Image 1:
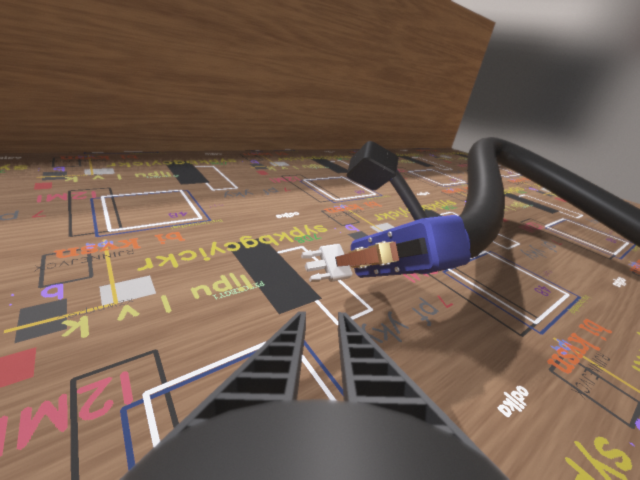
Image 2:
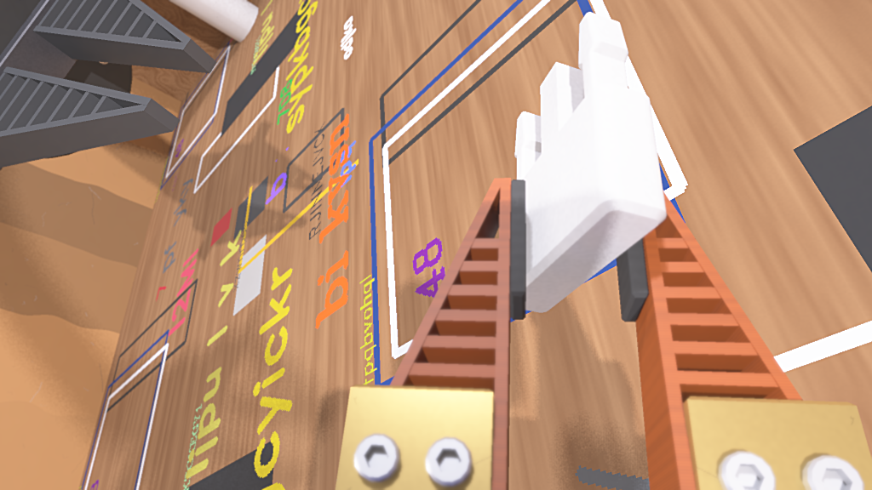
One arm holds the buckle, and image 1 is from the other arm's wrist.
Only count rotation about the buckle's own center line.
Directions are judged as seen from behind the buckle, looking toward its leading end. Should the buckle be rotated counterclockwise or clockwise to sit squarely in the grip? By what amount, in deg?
Counterclockwise, 25 degrees
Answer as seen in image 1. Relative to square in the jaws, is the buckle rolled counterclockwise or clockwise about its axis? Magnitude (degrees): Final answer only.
Counterclockwise, 25 degrees
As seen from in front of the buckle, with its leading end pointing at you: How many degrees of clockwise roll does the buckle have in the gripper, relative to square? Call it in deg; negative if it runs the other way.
-25
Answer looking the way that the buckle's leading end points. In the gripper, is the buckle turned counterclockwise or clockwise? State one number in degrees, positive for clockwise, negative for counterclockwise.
25
